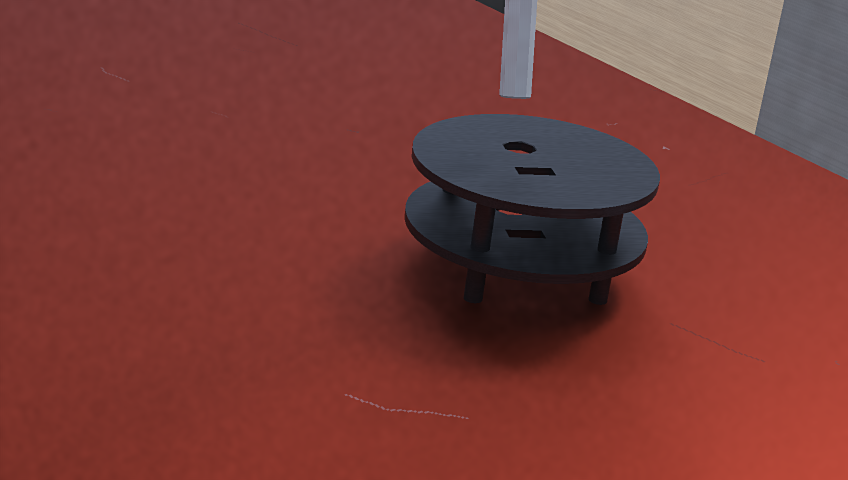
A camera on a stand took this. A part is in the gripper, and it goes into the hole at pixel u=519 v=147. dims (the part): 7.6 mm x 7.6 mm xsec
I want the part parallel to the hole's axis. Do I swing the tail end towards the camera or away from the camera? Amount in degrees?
15° towards
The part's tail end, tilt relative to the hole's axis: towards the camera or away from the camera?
Away
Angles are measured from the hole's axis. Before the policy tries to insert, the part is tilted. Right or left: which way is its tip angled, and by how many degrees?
Right, 5 degrees
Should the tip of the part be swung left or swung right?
It should be swung left.
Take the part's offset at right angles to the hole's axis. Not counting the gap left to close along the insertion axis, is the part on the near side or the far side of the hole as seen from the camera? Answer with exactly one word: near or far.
near
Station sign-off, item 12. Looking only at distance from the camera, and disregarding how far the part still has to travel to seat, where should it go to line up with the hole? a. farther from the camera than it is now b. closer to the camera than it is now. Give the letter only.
a
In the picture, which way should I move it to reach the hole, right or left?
right
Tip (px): (515, 97)
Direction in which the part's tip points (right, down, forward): [-0.05, 0.99, 0.16]
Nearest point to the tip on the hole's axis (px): (527, 92)
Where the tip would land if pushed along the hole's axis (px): (507, 152)
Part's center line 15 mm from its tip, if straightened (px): (523, 42)
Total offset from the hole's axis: 6 mm
